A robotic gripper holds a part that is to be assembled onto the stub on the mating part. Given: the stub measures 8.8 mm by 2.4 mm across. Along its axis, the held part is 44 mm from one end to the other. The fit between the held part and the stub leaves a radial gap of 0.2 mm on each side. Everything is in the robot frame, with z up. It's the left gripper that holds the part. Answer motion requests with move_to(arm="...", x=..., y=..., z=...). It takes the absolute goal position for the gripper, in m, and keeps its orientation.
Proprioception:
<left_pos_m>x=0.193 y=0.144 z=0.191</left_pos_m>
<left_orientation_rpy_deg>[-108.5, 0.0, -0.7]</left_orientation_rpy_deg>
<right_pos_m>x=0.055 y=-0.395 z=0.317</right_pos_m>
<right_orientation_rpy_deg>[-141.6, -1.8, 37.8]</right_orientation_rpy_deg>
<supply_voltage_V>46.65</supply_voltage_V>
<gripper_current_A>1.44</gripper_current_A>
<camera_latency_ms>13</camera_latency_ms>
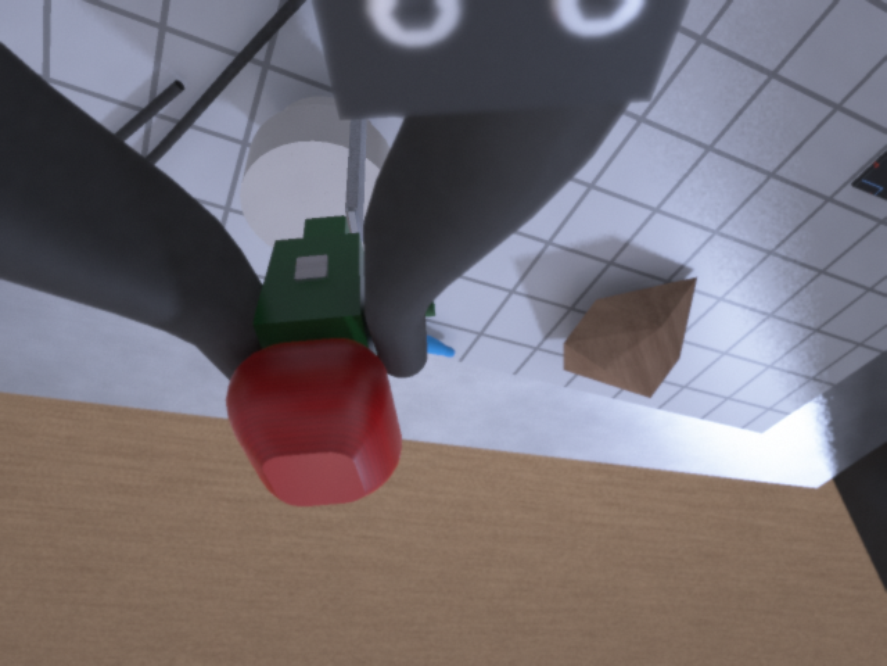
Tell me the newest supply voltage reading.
46.65 V

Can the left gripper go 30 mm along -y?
move_to(arm="left", x=0.193, y=0.114, z=0.191)

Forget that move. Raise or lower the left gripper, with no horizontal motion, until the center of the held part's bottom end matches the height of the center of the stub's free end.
move_to(arm="left", x=0.193, y=0.144, z=0.181)
